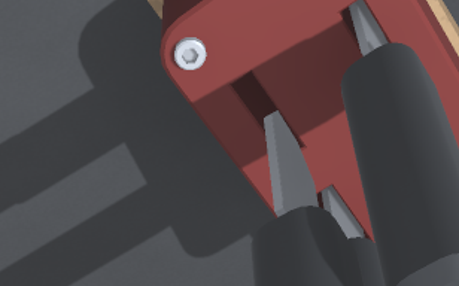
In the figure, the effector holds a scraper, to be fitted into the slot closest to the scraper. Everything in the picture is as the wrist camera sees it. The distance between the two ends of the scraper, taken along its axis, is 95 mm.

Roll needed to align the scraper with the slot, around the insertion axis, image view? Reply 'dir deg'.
ccw 3
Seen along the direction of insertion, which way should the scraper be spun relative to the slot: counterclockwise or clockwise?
It should be spun counterclockwise.
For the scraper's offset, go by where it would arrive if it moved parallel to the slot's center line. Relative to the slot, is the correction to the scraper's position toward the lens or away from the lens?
Away from the lens
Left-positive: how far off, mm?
-3 mm
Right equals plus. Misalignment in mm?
3 mm
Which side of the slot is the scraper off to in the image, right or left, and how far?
Right, 3 mm
